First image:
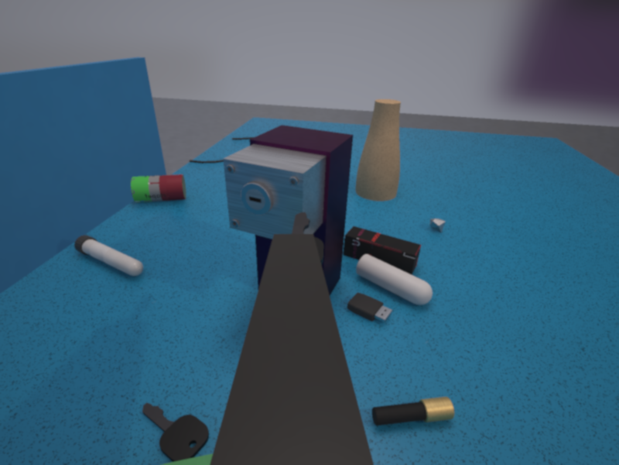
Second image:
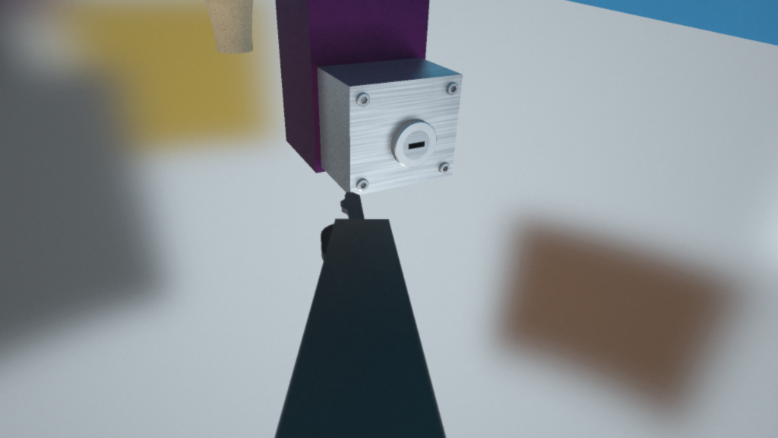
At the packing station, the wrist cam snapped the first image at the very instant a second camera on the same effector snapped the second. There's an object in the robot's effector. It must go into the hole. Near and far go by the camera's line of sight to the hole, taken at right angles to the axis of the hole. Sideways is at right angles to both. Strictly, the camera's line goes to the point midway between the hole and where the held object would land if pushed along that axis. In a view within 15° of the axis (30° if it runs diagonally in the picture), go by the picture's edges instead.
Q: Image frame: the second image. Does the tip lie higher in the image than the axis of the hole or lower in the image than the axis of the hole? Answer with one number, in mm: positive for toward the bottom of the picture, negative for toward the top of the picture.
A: 33.2
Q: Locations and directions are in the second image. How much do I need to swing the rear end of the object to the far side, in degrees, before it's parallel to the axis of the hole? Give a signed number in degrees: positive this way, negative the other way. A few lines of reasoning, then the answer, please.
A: Tip at (349, 194)
10 mm back along its center line: (351, 206)
If it were straight, that would be at (360, 205)
The difference has a component of 5.6 px to the near side
At about 2.16 px/mm, that's 5.6 / 2.16 = 2.6 mm
Its rear end leans asin(2.6 / 10) = 15° that way, so its tip points to the far side
So: 15
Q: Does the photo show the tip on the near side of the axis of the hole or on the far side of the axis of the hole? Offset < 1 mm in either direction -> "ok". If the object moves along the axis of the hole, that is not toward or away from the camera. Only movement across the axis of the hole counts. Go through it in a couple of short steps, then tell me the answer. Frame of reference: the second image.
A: The second image: tip at (349, 194), hole at (416, 145)
The first image: tip at (303, 214), hole at (255, 199)
Let g be the gap along the axis, d the offset away from the second image's camera, and s the offset downward in the second image
s ≈ 33.2 mm
In the second image it looks -11.3 mm out along the axis: 0.62 g + 0.78 d - 0.1 s = -11.3
In the first image it looks 20.8 mm across the axis (down is positive): -1.0 d - 0.1 s = 20.8
Solving: g = 17.5 mm, d = -24.1 mm
So: near side
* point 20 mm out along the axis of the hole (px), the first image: (236, 212)
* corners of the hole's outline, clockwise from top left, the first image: (249, 196), (261, 199), (261, 202), (249, 200)
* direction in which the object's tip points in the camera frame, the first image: [0.06, -0.51, 0.86]
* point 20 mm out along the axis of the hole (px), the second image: (441, 162)
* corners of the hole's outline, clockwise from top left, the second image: (408, 143), (424, 141), (424, 146), (408, 149)
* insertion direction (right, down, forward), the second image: [-0.46, -0.46, 0.76]
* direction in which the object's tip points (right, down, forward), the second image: [-0.13, -0.49, 0.86]
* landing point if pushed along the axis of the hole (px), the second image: (332, 176)
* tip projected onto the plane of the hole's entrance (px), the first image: (316, 201)
